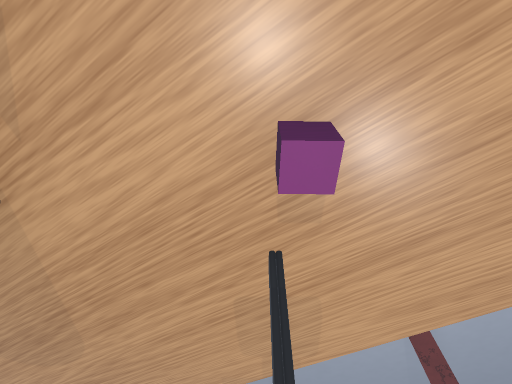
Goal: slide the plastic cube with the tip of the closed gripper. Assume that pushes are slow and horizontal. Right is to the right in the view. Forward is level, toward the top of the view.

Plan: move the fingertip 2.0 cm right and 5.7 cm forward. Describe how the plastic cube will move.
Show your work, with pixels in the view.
The push goes from [275, 257] to [323, 168].
In the view, it goes mostly up.
The center of mass is at [305, 156].
The push's line passes right of the center of mass.
Pushing up, right of the center of mass, turns it counterclockwise.
Answer: It slides, and turns counterclockwise by about 30° (seen from above).

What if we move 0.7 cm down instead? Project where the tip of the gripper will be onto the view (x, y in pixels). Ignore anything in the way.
[274, 248]

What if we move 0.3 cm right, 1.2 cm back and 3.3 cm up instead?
[283, 325]

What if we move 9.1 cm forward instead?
[284, 90]
